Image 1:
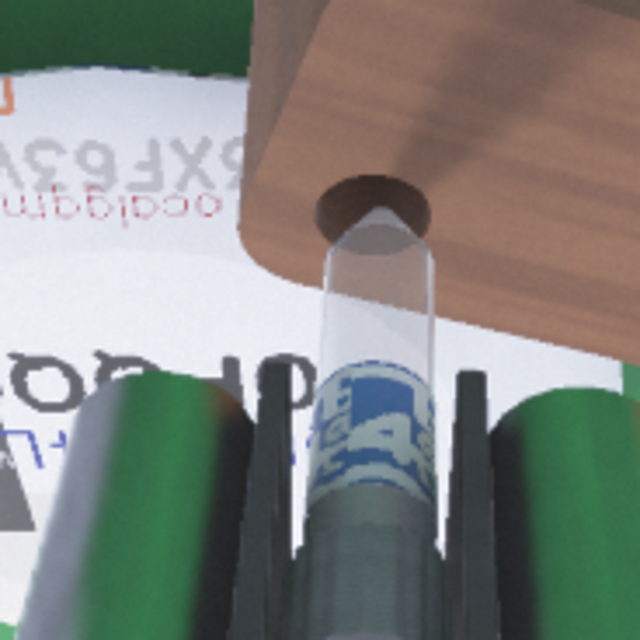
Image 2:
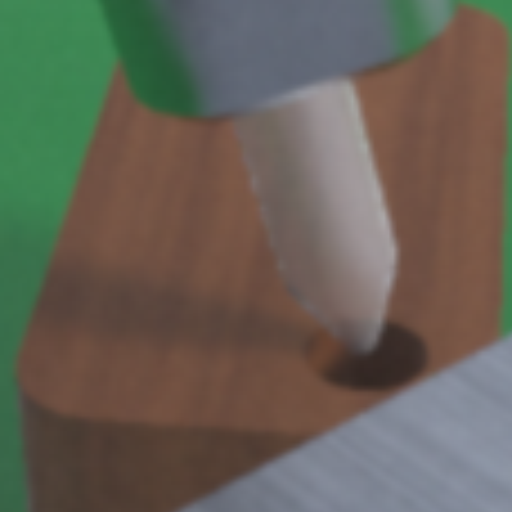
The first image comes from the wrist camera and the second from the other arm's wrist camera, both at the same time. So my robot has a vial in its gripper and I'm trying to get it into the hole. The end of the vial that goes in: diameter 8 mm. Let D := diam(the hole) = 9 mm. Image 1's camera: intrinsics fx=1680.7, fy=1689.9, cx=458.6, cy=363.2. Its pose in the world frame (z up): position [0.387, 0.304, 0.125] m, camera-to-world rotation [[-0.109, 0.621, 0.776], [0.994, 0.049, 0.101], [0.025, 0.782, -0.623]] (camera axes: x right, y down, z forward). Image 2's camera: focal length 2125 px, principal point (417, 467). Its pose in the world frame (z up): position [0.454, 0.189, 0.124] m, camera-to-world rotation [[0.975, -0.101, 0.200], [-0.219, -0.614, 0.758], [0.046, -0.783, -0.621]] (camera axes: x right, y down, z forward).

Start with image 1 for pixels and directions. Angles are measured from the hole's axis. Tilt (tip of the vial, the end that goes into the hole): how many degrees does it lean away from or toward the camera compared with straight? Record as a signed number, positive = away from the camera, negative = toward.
15°
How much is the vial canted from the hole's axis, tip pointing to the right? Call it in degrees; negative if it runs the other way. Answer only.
1
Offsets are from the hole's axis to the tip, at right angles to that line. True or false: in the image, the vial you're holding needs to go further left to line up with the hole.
True
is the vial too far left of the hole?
no
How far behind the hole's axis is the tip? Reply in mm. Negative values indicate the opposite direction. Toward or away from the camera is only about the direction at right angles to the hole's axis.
0
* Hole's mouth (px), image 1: (373, 216)
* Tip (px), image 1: (381, 218)
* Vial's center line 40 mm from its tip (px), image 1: (368, 584)
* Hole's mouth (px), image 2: (366, 353)
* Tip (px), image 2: (361, 344)
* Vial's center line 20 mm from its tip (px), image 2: (295, 114)
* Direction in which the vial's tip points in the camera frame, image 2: [0.20, 0.71, 0.68]
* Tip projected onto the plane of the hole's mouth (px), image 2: (361, 349)
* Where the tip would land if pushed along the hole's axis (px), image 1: (381, 214)
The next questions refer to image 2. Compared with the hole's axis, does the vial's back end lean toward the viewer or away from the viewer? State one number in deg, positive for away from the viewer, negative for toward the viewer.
-5
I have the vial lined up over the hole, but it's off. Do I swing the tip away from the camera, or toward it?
Toward the camera.
